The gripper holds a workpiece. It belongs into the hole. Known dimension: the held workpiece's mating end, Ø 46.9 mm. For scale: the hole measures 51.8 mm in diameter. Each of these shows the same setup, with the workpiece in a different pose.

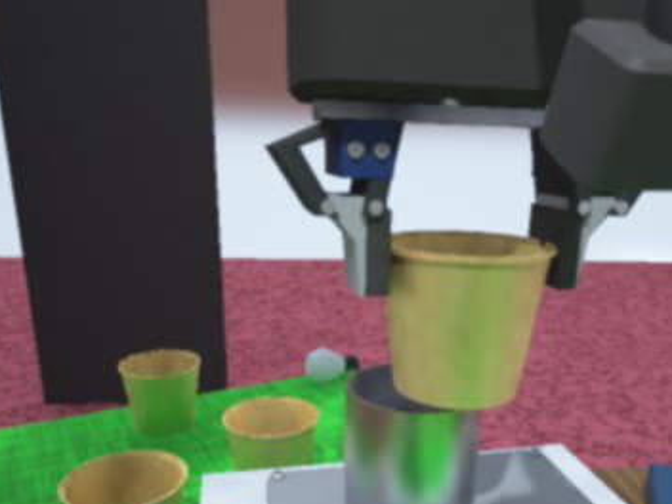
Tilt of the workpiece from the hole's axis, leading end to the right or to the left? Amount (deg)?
0 degrees
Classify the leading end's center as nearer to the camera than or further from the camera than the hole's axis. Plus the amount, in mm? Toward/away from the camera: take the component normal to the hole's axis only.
nearer, 8.8 mm
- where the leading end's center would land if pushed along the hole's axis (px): [453, 396]

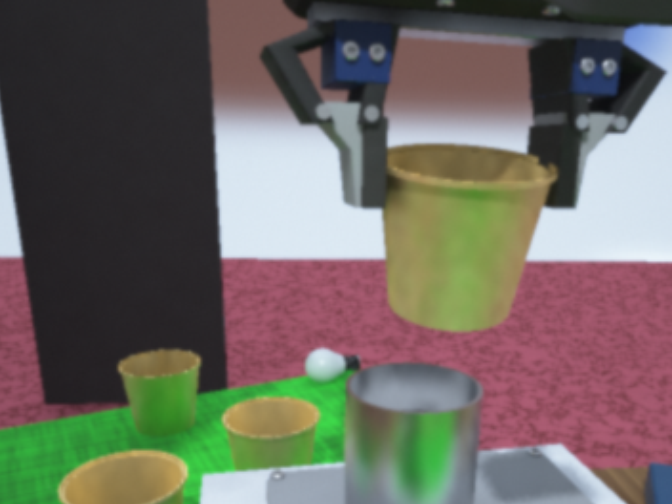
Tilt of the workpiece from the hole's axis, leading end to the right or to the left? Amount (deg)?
left, 2 degrees
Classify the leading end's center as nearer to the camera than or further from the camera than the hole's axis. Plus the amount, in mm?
further, 4.1 mm
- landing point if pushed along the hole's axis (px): [443, 383]

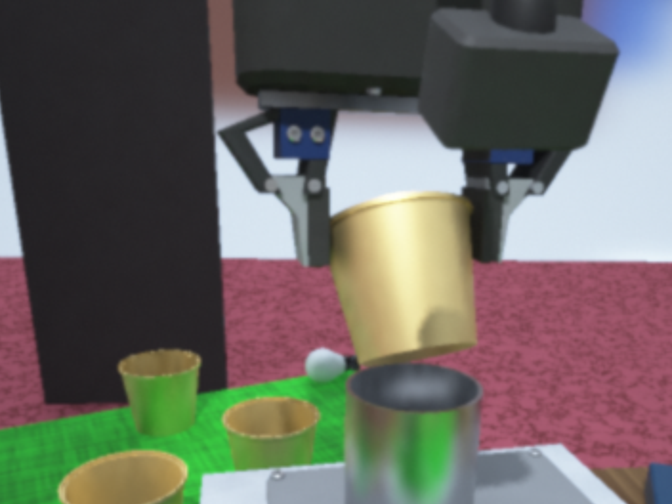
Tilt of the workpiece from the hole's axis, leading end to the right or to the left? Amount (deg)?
right, 13 degrees
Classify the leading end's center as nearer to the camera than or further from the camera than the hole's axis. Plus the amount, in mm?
nearer, 0.6 mm
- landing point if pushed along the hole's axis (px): [416, 385]

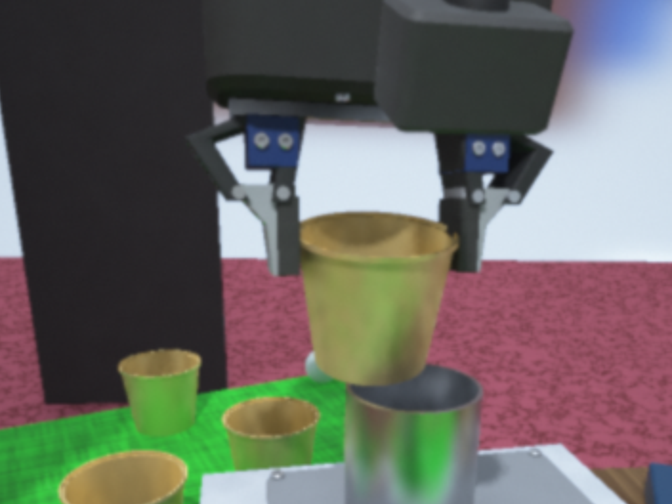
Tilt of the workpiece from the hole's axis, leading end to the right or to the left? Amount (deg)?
left, 2 degrees
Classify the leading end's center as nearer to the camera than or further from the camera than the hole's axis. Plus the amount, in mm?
further, 14.7 mm
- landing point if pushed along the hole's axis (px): [370, 370]

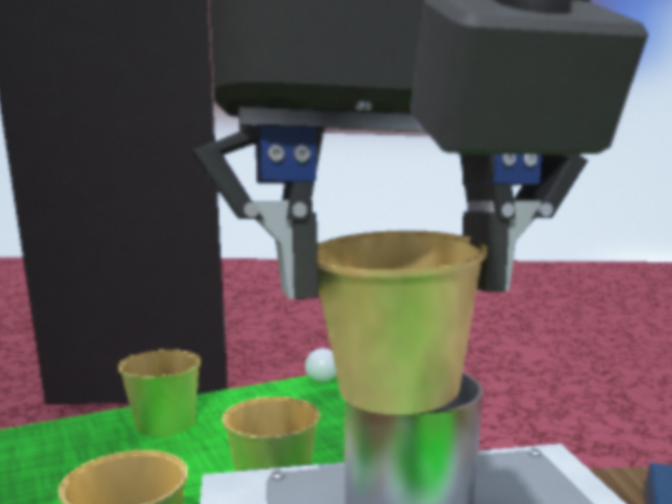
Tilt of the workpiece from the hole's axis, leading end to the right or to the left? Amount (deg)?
right, 3 degrees
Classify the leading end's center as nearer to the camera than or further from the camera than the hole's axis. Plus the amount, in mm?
nearer, 7.0 mm
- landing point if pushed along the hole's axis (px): [399, 391]

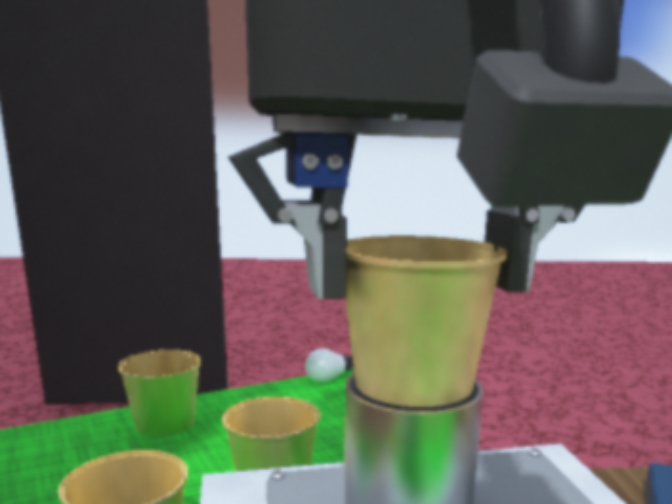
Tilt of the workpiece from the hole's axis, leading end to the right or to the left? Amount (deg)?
0 degrees
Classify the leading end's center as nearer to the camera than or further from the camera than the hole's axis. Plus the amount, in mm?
0.0 mm
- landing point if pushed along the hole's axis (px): [414, 385]

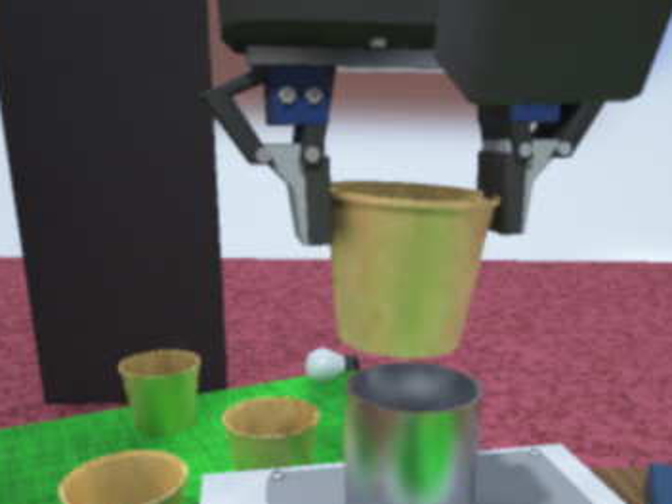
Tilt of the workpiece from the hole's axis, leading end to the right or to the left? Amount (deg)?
left, 2 degrees
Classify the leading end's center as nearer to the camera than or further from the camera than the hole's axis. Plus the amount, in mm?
nearer, 4.7 mm
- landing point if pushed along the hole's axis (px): [396, 388]

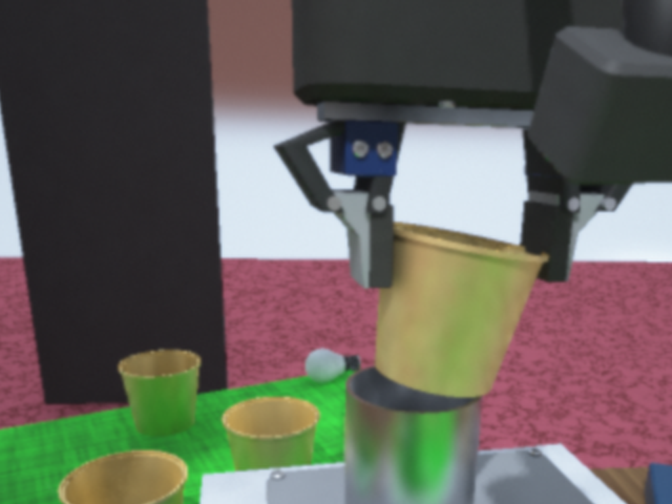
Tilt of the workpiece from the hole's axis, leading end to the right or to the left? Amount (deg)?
left, 9 degrees
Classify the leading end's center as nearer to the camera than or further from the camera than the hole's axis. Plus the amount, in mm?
nearer, 0.9 mm
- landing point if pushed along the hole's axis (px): [432, 387]
